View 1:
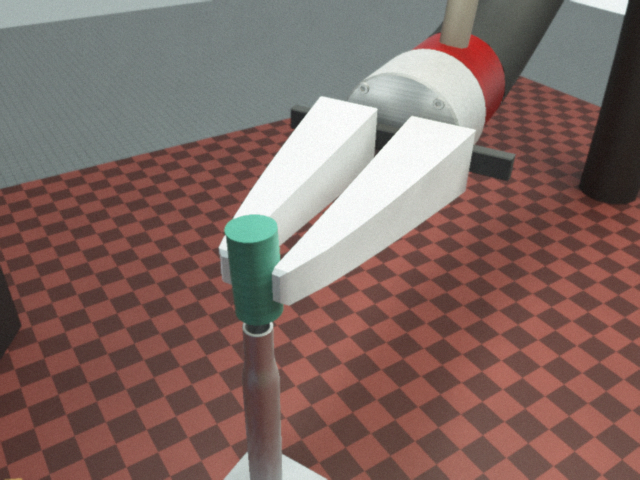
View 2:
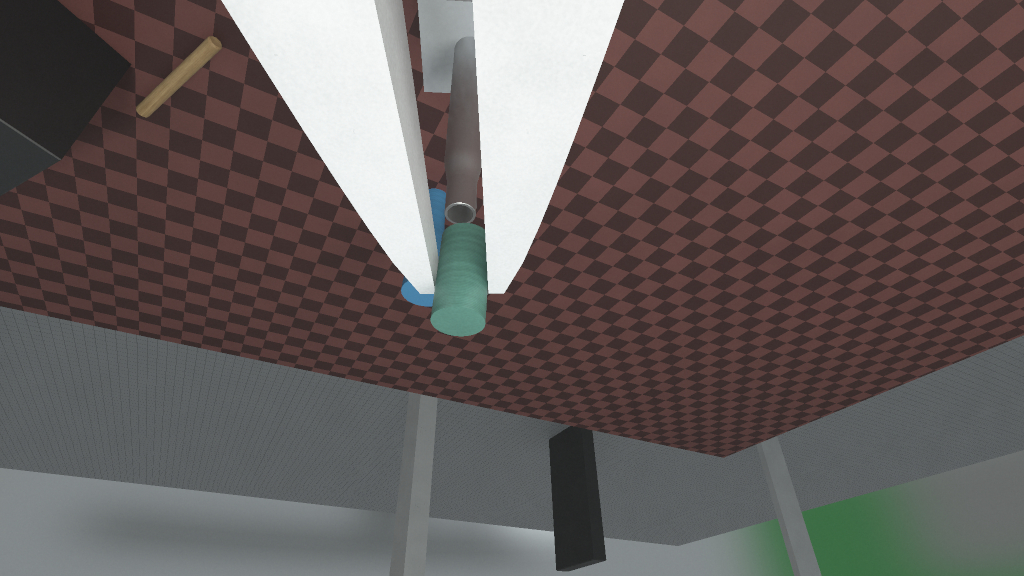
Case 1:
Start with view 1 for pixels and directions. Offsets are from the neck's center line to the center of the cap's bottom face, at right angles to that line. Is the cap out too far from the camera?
No

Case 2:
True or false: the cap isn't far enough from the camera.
True

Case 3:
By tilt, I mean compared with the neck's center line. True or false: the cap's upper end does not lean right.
true

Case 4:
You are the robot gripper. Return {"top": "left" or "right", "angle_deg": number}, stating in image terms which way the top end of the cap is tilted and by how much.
{"top": "left", "angle_deg": 2.1}

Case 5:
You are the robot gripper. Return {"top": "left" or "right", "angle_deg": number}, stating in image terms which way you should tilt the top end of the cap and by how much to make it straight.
{"top": "right", "angle_deg": 2.1}

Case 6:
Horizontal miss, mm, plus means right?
0.9 mm

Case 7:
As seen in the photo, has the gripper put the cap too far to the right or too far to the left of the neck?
It has put it too far to the right.

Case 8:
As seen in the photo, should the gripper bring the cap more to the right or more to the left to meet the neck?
It should bring it more to the left.
